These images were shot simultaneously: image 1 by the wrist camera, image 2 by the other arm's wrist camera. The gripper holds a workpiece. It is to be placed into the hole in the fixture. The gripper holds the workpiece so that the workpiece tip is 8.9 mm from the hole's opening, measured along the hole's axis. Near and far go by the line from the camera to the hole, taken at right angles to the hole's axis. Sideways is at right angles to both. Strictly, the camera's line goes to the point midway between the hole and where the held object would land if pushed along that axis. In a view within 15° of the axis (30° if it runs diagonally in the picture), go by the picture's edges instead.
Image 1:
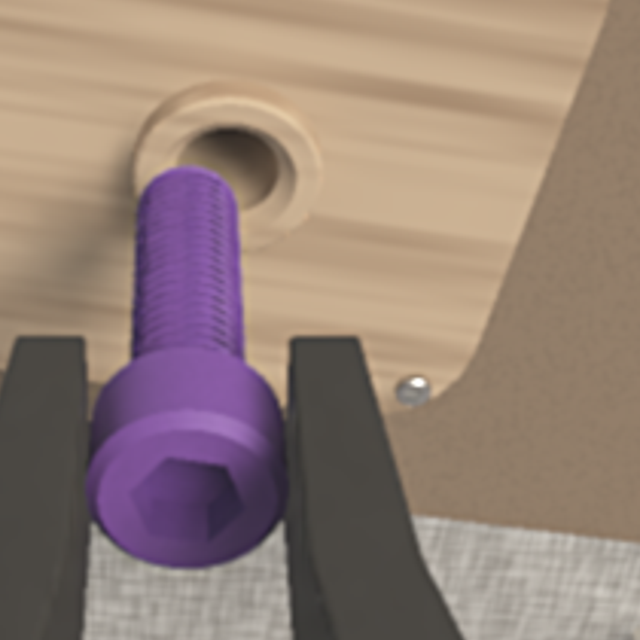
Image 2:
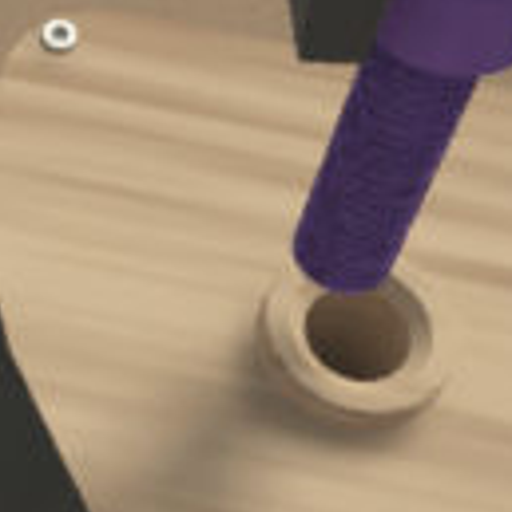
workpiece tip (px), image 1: [187, 209]
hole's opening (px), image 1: [227, 181]
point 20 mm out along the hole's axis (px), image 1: [231, 307]
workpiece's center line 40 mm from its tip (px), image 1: [187, 462]
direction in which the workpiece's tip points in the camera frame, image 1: [0.00, -0.58, 0.82]
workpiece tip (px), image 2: [340, 255]
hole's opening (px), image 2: [361, 326]
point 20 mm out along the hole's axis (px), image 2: [420, 228]
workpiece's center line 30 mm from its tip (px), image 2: [427, 49]
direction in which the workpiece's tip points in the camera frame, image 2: [-0.02, 0.62, 0.78]
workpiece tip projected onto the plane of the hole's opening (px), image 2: [318, 297]
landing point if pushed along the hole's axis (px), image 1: [187, 156]
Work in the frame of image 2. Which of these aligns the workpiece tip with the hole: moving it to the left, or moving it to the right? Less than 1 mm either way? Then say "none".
right
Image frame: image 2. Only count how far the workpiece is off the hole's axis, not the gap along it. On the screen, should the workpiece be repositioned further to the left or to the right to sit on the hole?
It should be repositioned further to the right.
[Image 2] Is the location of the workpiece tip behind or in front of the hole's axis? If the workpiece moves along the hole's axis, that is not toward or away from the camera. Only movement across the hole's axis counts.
behind
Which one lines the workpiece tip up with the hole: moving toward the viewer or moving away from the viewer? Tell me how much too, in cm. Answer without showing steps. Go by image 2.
toward, 0.1 cm
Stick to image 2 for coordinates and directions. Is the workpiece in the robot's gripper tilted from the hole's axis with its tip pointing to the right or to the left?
right
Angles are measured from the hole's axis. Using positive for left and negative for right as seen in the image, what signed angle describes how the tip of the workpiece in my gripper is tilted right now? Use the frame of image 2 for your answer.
-4°
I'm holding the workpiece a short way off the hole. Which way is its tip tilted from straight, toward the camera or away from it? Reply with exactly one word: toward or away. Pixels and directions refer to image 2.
toward
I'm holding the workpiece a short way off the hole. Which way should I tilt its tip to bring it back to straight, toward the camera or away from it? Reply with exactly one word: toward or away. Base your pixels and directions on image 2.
away
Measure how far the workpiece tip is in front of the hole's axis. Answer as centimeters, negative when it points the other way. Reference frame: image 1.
0.3
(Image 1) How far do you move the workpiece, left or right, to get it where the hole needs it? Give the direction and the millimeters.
4 mm right
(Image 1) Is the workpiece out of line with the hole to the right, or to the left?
left
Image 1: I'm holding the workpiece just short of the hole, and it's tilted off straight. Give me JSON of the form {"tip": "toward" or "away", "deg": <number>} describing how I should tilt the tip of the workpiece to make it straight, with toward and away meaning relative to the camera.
{"tip": "toward", "deg": 7}
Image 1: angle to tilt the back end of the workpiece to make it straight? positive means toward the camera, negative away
-7°
